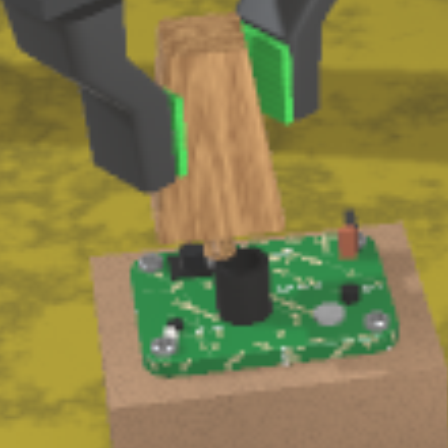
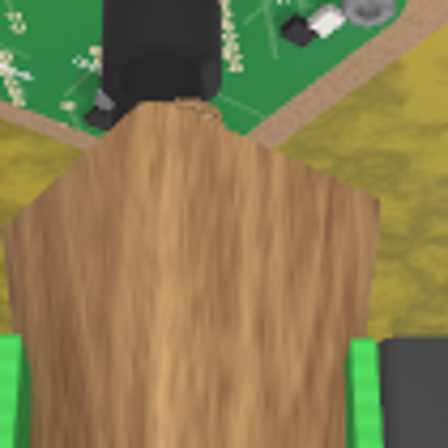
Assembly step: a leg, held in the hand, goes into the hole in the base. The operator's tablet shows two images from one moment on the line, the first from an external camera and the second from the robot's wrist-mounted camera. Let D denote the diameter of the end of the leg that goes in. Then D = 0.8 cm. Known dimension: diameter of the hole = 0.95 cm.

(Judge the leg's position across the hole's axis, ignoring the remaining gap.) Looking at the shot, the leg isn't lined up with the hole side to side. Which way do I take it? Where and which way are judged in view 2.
Left
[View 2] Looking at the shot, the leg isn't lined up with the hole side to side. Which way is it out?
Right
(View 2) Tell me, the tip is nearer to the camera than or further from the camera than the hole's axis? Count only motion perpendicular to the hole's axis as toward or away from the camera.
Further
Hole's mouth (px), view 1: (241, 260)
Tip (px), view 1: (219, 251)
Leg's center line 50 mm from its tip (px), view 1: (205, 71)
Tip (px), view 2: (188, 118)
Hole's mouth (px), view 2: (160, 80)
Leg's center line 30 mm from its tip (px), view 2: (186, 355)
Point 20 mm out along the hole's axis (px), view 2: (157, 230)
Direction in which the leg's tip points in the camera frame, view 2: [0.03, -0.92, 0.39]
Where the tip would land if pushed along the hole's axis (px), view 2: (188, 102)
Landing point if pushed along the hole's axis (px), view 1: (220, 259)
